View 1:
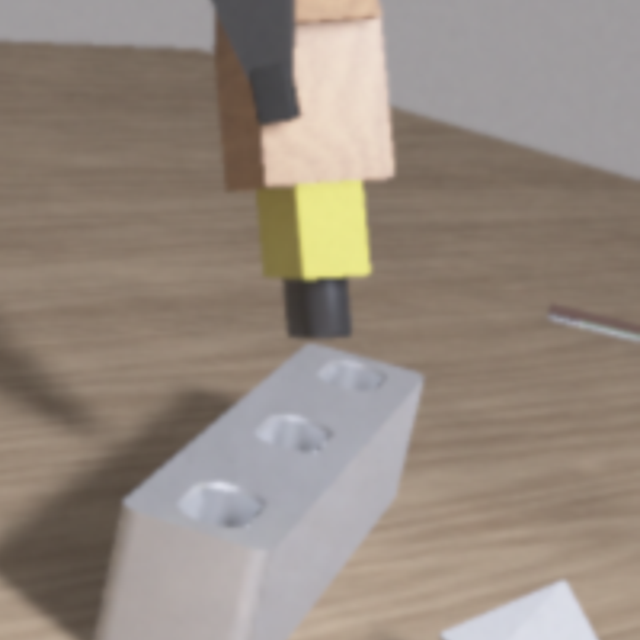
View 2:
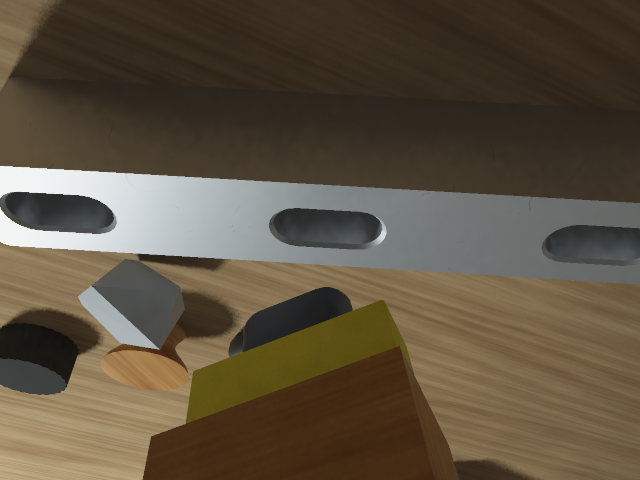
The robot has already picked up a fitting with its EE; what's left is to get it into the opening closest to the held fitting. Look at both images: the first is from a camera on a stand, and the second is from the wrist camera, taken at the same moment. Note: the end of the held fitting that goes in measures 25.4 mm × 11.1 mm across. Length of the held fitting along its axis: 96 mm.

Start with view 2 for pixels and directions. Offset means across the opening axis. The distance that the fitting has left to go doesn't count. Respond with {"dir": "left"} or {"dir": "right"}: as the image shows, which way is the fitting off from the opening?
{"dir": "left"}

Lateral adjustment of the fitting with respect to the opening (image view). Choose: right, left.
Right

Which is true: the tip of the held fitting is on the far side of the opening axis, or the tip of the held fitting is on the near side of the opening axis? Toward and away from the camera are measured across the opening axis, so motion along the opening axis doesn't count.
Far side

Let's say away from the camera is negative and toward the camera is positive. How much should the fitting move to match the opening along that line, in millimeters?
+2 mm

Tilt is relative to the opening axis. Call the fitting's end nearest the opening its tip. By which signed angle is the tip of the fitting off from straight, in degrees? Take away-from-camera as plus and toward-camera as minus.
+19°

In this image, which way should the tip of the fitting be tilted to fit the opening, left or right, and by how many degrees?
Right, 6 degrees

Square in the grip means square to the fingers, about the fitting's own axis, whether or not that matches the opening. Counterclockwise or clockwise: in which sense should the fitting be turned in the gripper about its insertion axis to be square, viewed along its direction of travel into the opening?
Clockwise

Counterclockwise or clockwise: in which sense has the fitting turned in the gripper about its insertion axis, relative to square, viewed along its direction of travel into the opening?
Counterclockwise

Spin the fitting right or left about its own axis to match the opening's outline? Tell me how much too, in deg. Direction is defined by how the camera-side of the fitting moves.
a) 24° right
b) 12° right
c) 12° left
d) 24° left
a

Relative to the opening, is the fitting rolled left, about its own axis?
Yes

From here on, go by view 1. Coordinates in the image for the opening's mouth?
(294, 432)

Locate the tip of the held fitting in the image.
(319, 336)

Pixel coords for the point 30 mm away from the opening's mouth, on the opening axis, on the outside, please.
(323, 308)

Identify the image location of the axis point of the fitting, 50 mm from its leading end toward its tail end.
(300, 115)

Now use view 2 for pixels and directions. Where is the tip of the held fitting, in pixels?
(297, 316)

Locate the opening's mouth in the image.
(327, 229)

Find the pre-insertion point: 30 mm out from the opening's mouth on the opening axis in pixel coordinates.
(319, 336)

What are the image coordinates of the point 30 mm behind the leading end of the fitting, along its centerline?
(303, 422)

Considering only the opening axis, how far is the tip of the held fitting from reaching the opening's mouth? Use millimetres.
25 mm

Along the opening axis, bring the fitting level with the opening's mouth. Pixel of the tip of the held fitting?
(305, 232)

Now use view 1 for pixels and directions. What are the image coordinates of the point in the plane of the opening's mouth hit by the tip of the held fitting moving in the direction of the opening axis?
(296, 439)
